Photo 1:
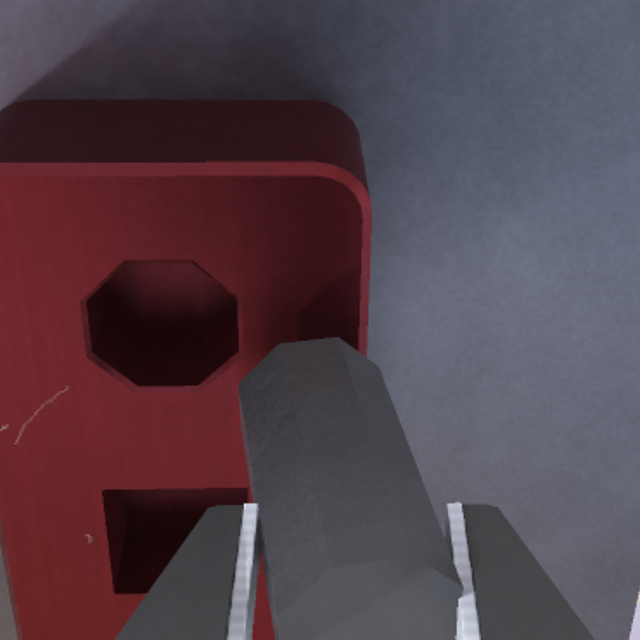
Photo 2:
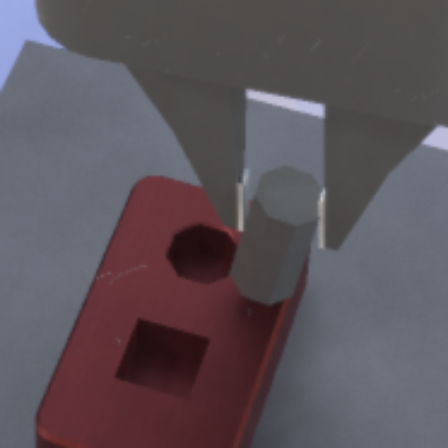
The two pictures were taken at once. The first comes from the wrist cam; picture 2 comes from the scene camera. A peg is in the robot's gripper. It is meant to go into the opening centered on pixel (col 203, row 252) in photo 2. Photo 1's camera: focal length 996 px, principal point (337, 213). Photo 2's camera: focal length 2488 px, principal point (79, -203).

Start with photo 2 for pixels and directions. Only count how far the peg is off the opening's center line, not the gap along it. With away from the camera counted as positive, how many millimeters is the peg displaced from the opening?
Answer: -9.6 mm
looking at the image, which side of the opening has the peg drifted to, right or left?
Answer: right
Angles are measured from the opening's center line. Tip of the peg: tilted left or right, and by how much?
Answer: Left by 8°
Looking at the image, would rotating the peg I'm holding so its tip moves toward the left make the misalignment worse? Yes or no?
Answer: Yes
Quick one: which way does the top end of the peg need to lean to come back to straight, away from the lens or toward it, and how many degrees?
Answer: Away from the lens, 2°
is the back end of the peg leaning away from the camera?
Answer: no
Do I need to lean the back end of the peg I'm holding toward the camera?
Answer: No.
